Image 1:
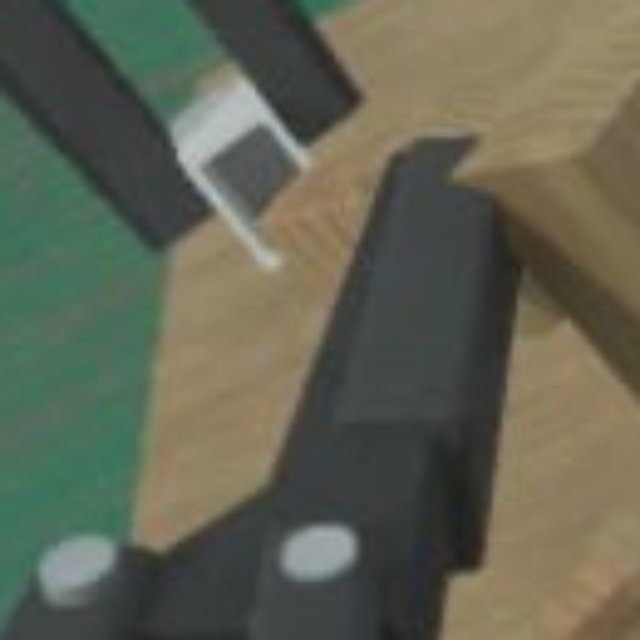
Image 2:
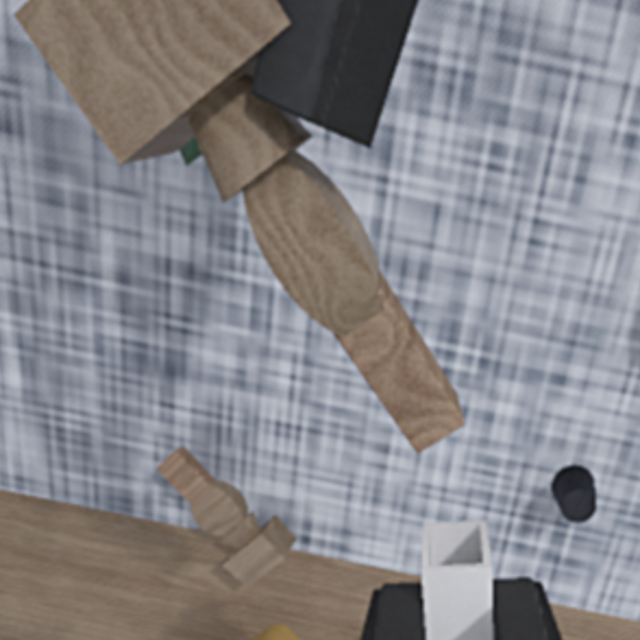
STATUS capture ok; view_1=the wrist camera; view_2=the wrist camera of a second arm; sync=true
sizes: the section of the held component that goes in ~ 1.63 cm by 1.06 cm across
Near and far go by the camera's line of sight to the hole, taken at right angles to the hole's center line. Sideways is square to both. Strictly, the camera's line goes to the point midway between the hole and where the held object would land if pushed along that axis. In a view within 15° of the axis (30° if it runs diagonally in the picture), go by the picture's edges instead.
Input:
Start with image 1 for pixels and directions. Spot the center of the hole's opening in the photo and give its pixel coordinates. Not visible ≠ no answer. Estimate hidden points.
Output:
(267, 189)

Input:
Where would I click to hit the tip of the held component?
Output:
(318, 242)

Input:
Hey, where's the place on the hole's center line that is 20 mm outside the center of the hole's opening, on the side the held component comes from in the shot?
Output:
(287, 228)

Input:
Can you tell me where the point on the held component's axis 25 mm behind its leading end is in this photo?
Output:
(430, 224)

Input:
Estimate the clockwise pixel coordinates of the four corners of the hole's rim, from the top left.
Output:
(197, 167), (263, 119), (334, 210), (270, 258)

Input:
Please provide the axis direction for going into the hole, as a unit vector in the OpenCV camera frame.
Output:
[-0.37, -0.21, 0.90]

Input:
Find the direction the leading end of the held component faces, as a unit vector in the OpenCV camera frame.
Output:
[-0.68, 0.14, 0.72]

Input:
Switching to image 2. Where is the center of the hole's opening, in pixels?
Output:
(455, 544)

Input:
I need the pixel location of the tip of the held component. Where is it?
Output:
(438, 424)

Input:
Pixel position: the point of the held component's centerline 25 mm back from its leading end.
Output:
(361, 307)

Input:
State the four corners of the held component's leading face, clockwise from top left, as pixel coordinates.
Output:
(415, 423), (457, 396), (465, 425), (418, 454)

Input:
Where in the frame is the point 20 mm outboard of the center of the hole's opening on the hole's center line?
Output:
(451, 452)

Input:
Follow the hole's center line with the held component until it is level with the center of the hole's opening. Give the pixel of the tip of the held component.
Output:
(445, 538)

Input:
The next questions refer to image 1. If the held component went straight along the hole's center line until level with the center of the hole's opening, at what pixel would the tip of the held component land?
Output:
(290, 193)

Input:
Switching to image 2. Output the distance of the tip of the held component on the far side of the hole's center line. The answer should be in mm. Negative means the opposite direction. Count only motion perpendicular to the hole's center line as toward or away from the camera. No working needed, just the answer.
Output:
2

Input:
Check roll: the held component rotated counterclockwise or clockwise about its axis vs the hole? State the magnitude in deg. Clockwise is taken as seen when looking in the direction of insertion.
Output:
3° counterclockwise

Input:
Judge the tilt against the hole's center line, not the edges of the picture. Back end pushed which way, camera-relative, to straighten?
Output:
Away from the camera.

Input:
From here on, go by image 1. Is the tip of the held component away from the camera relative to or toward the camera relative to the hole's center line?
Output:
Away

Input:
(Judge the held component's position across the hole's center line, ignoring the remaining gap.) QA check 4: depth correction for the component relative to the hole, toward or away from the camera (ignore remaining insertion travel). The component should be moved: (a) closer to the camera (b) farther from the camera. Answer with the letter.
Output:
a
